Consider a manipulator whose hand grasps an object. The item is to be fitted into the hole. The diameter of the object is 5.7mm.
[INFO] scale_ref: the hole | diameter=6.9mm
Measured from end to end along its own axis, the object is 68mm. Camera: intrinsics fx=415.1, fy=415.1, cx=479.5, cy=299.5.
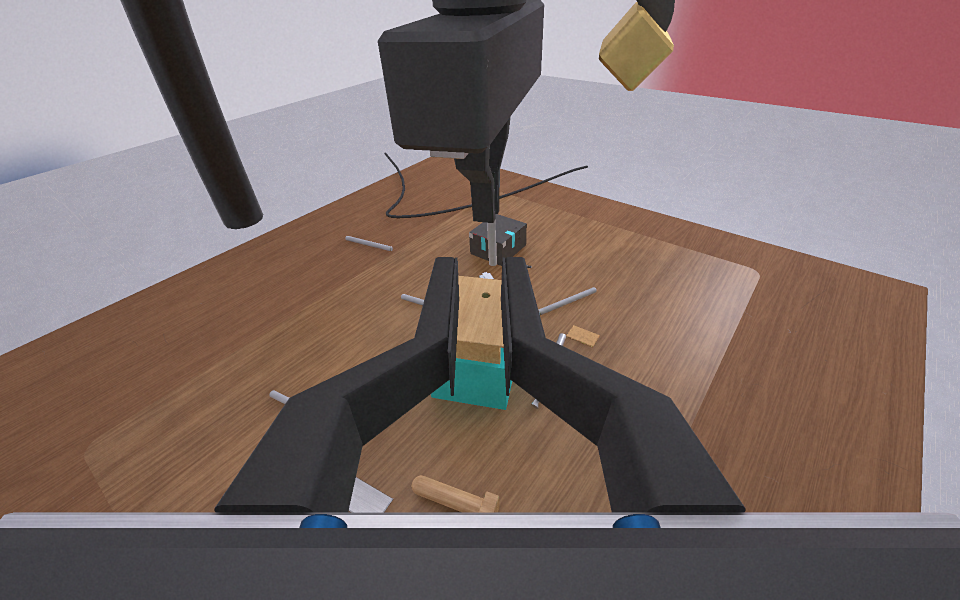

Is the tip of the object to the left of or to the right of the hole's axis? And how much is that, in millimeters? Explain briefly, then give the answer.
Leading end at (493, 264), hole at (485, 295)
Gap along the axis ≈ 29.7 mm
Pushed straight in, it lands at (494, 296)
Its miss has a component of 8.2 px right
Scale that way ≈ 1.32 px/mm
Offset = 8.2 / 1.32 = 6.2 mm
Answer: right, 6.2 mm
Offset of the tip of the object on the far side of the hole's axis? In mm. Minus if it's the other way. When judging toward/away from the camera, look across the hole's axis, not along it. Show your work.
Leading end at (493, 264), hole at (485, 295)
Gap along the axis ≈ 29.7 mm
Pushed straight in, it lands at (494, 296)
Its miss has a component of 1.4 px to the near side
Scale that way ≈ 0.84 px/mm
Offset = 1.4 / 0.84 = 1.7 mm
Answer: -1.7
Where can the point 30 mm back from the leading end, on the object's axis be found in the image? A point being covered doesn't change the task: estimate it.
(491, 228)
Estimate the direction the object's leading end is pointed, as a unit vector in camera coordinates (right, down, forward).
[0.06, 0.73, 0.68]
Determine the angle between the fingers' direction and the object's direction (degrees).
4°
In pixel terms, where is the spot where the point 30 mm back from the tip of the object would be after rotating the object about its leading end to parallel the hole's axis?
(491, 227)
